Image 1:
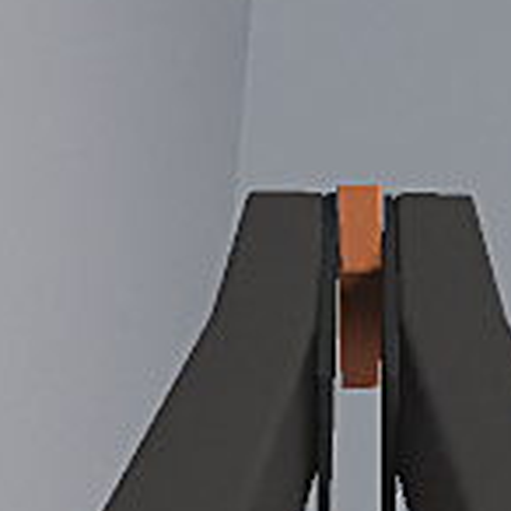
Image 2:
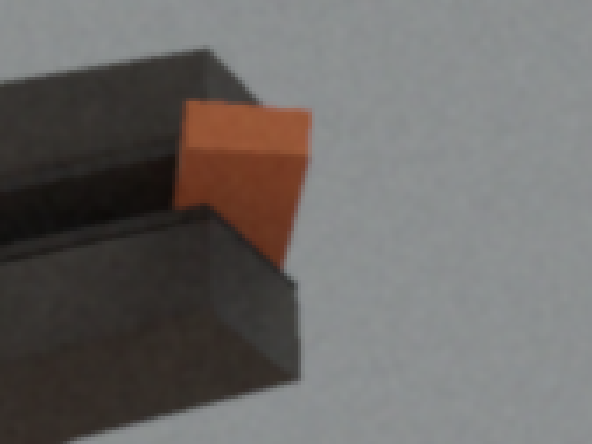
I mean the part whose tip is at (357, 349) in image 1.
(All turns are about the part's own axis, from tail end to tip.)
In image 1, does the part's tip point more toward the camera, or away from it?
away
